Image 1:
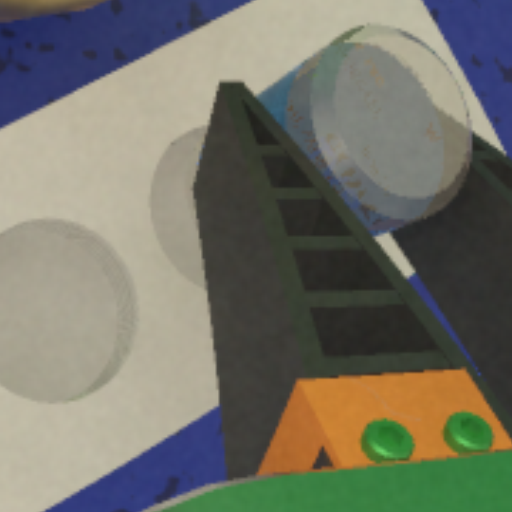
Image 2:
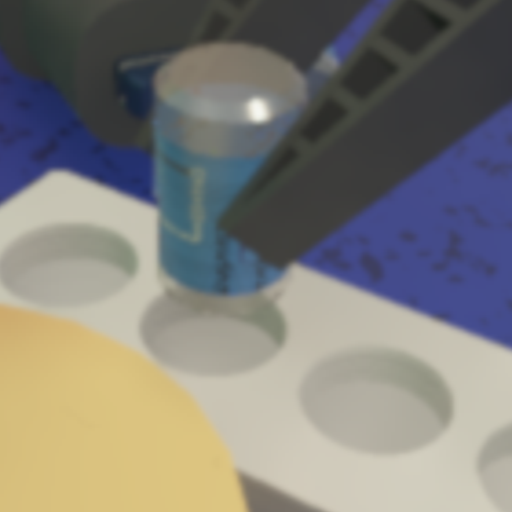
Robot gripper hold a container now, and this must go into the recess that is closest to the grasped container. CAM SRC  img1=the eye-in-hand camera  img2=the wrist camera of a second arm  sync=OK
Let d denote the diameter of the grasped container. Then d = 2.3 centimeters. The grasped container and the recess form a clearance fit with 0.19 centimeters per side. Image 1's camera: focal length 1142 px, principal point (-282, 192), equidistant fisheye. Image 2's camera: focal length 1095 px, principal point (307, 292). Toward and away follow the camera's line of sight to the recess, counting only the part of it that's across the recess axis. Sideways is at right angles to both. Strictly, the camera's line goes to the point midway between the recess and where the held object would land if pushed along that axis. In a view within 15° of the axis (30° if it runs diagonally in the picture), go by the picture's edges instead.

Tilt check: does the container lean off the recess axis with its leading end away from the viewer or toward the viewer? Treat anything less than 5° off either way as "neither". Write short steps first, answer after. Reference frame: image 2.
Leading end at (224, 281)
30 mm back along its center line: (229, 131)
If it were straight, that would be at (229, 131)
The difference has a component of 0.0 px away from the viewer
At about 3.27 px/mm, that's 0.0 / 3.27 = 0.0 mm
Its back end leans asin(0.0 / 30) = 0° that way
=> neither
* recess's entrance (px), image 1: (229, 208)
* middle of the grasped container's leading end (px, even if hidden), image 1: (251, 196)
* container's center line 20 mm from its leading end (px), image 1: (318, 161)
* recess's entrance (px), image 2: (213, 326)
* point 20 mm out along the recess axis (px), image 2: (216, 237)
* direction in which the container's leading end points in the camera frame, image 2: [-0.07, 0.78, 0.62]
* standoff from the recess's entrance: 11.4 mm
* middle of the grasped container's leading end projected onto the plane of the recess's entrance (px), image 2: (222, 330)
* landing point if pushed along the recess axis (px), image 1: (219, 213)
